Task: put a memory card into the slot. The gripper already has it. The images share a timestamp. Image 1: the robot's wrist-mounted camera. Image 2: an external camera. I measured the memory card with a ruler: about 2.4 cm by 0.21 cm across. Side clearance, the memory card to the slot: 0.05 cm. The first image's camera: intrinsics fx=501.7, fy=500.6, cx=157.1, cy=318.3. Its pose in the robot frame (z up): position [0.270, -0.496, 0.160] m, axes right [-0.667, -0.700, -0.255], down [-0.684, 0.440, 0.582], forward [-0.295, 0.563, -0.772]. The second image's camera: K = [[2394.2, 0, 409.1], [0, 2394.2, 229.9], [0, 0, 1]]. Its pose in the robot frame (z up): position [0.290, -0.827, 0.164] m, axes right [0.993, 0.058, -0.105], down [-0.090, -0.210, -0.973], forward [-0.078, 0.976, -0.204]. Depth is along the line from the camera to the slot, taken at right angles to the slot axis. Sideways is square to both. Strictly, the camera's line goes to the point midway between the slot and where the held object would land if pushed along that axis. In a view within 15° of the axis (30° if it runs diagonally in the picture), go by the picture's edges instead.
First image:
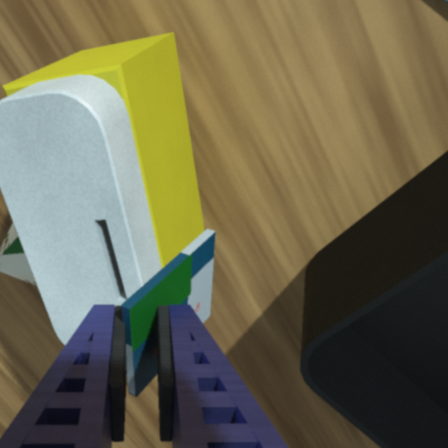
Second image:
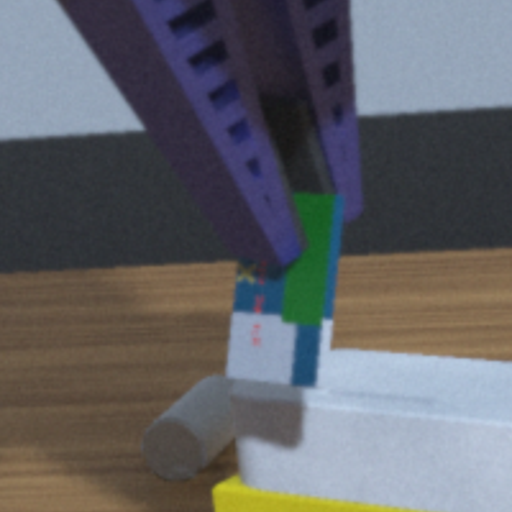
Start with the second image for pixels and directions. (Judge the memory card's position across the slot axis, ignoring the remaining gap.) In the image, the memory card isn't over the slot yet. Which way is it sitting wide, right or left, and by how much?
Left, 17.3 mm
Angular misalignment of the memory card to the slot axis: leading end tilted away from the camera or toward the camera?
Toward
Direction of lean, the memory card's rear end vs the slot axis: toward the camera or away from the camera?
Away
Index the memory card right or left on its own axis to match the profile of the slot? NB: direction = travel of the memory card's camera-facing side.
Right
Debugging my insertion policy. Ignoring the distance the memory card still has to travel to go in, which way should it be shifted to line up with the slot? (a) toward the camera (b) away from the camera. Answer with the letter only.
b
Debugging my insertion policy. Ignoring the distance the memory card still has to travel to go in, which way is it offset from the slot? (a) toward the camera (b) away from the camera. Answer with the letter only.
a
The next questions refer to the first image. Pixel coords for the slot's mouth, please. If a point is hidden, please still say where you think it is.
[111, 262]
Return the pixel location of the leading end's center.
[209, 274]
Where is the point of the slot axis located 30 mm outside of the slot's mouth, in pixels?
[68, 328]
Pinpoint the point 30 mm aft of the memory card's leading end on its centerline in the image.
[135, 348]
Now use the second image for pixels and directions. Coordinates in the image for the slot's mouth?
[377, 396]
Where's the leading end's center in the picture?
[274, 383]
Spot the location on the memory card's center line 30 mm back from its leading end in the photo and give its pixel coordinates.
[292, 205]
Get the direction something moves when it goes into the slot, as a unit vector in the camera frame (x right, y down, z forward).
[0.10, 0.97, 0.20]
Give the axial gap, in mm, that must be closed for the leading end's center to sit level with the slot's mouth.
10.8 mm
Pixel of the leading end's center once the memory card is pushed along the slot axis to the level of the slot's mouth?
[282, 445]
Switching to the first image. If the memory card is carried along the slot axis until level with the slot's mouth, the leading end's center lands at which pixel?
[216, 252]
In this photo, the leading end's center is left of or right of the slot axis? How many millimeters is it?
Right, 23.1 mm
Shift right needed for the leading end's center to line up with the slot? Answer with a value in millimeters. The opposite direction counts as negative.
-23.1
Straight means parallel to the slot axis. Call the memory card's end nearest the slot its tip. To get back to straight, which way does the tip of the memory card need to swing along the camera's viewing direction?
Away from the camera
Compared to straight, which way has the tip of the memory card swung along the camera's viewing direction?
Toward the camera
